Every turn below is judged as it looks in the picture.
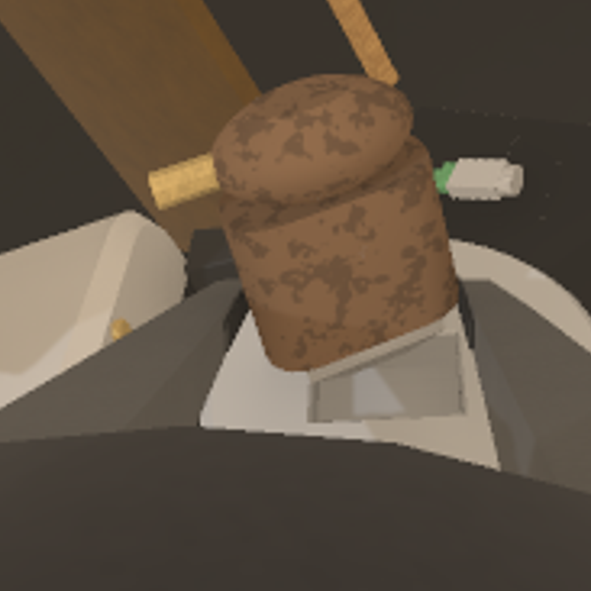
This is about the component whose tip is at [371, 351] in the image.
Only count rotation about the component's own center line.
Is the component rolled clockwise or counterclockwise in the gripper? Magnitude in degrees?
counterclockwise, 18°
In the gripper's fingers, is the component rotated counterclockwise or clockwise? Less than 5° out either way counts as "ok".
counterclockwise
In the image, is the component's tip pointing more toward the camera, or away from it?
away
